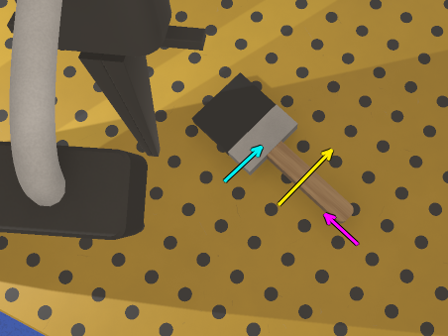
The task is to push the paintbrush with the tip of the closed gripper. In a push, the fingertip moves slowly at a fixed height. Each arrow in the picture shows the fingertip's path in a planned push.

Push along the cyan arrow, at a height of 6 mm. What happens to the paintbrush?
It slides along with almost no turn.
